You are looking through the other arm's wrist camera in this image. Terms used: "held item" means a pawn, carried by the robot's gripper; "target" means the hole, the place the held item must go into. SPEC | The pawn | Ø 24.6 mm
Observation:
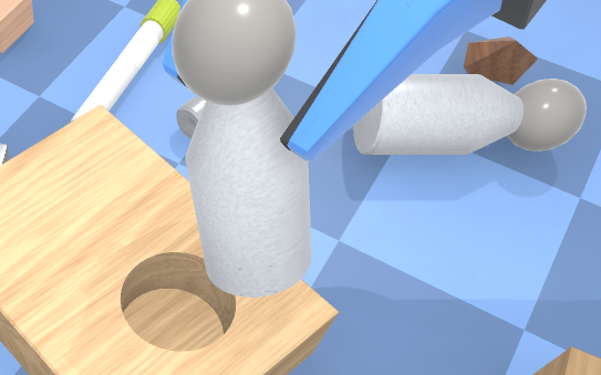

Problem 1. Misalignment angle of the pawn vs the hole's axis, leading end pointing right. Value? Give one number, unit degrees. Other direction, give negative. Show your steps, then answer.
Leading end at [257, 261]
50 mm back along its center line: [235, 69]
If it were straight, that would be at [318, 102]
The difference has a component of 89.0 px left
At about 5.6 px/mm, that's 89.0 / 5.6 = 15.9 mm
Its top leans asin(15.9 / 50) = 19° that way, so its leading end points right
=> 19

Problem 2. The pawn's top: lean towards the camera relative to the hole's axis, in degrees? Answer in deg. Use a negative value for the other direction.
-9

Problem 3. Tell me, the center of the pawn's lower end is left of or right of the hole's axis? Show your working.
Leading end at [257, 261], hole at [178, 299]
Gap along the axis ≈ 12.7 mm
Pushed straight in, it lands at [247, 289]
Its miss has a component of 62.9 px right
Scale that way ≈ 3.98 px/mm
Offset = 62.9 / 3.98 = 15.8 mm
=> Right

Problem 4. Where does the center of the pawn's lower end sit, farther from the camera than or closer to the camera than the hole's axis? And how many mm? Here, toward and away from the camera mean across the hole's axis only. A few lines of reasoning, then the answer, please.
Leading end at [257, 261], hole at [178, 299]
Gap along the axis ≈ 12.7 mm
Pushed straight in, it lands at [247, 289]
Its miss has a component of 29.2 px farther from the camera
Scale that way ≈ 3.33 px/mm
Offset = 29.2 / 3.33 = 8.8 mm
=> Farther, 8.8 mm

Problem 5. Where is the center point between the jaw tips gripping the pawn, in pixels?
[233, 114]

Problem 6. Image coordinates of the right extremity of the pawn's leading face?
[308, 263]

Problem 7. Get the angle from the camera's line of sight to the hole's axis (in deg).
31°
